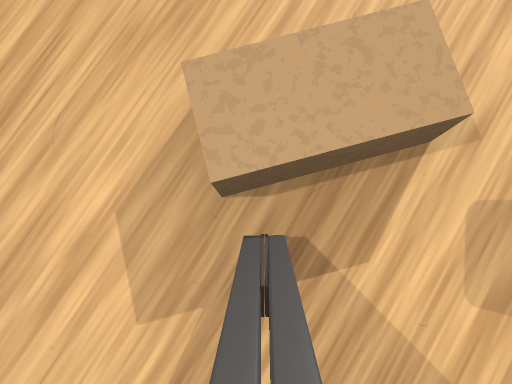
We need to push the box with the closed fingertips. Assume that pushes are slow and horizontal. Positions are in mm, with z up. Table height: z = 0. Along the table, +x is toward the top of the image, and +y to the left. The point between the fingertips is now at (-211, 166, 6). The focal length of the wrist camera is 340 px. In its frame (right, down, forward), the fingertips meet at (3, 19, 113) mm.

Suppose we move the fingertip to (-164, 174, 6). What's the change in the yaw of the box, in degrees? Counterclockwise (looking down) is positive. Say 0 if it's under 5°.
-32

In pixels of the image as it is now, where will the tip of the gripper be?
(241, 117)

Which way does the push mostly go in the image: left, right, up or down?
up

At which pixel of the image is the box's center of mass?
(317, 105)

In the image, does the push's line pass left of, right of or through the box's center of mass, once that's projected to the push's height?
Left of it
